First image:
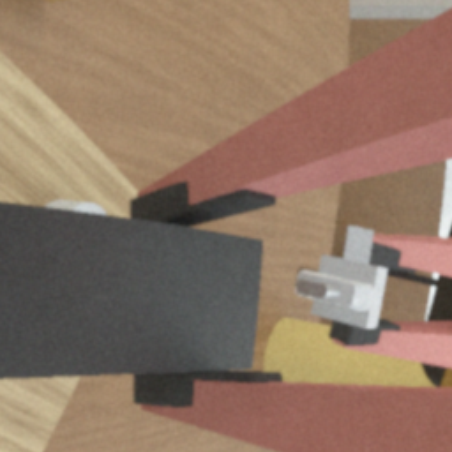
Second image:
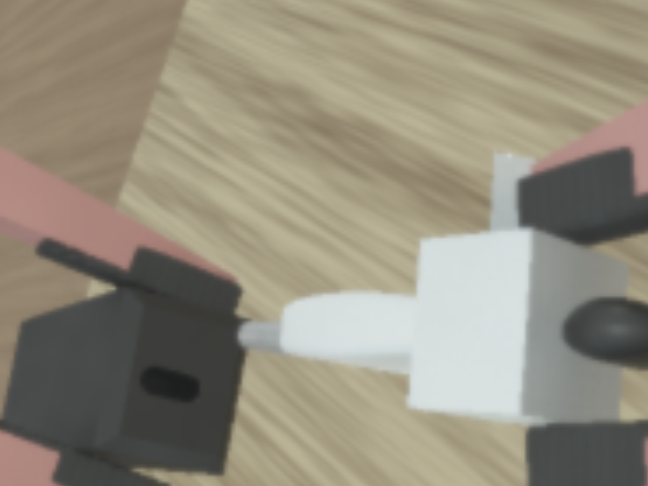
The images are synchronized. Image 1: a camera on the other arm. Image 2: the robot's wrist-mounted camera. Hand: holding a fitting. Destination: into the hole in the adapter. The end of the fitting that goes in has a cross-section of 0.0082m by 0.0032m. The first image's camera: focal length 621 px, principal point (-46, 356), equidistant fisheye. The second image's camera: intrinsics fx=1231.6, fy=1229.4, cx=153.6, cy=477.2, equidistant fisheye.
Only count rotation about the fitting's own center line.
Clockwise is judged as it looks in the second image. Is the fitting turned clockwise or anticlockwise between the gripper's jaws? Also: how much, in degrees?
4.9° clockwise

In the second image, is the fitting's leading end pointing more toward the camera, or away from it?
Away

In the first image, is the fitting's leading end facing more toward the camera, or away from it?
Toward

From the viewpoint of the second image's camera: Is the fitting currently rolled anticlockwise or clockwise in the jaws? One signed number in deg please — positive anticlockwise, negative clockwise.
-4.9
